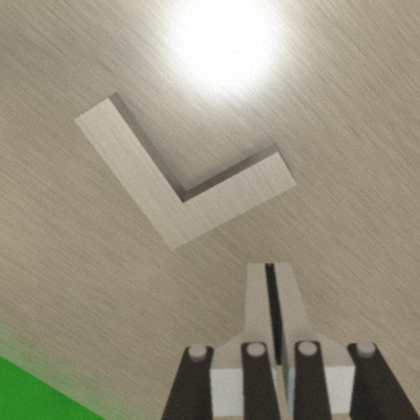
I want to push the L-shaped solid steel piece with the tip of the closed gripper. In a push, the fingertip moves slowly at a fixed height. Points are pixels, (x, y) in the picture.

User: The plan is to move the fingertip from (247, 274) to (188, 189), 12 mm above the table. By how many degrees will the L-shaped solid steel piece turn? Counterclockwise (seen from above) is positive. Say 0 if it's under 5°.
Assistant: 0
